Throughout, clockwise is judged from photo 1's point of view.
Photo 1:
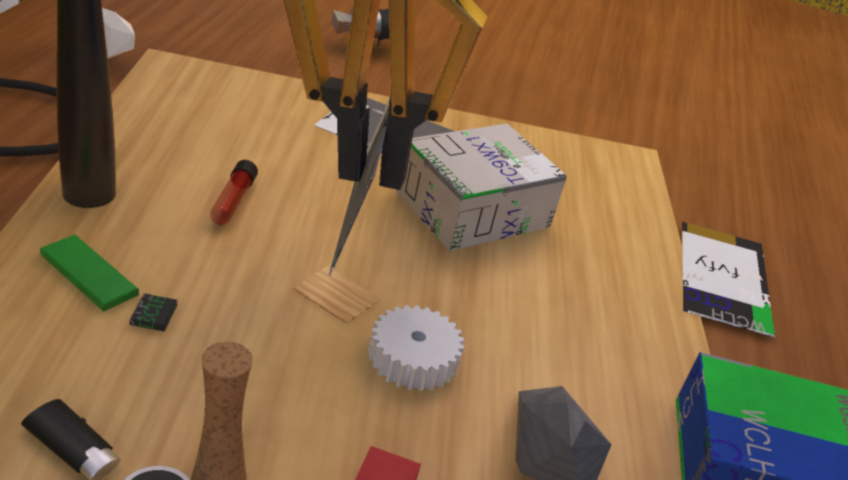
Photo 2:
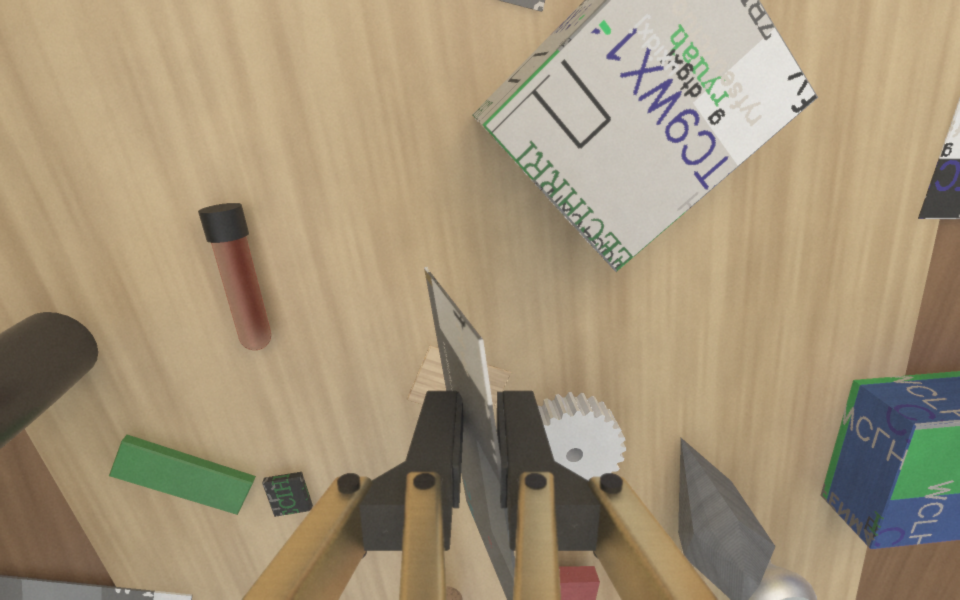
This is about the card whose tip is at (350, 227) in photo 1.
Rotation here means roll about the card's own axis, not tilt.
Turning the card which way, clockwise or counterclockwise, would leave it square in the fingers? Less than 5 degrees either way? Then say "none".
counterclockwise
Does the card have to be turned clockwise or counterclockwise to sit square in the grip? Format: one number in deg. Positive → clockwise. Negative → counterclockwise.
-17
